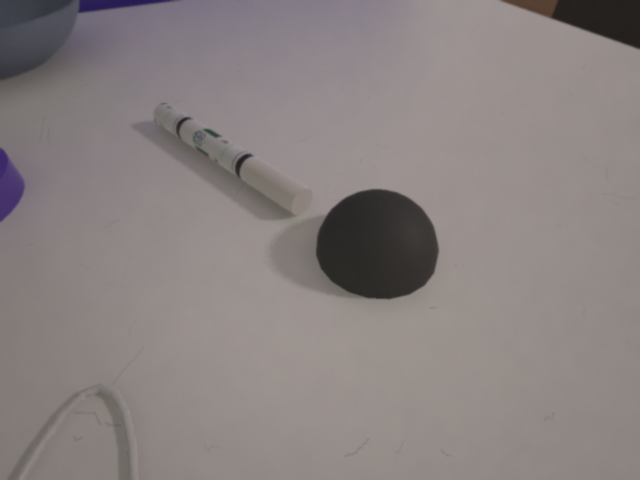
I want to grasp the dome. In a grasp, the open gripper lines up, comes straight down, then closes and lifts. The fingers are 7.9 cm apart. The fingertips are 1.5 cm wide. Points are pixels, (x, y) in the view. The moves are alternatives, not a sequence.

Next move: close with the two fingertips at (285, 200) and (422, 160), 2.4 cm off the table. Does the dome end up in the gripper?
No

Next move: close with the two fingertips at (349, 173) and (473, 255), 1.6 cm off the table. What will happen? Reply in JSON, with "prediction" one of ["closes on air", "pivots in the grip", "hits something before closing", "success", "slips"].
{"prediction": "slips"}

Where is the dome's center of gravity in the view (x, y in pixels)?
(378, 233)
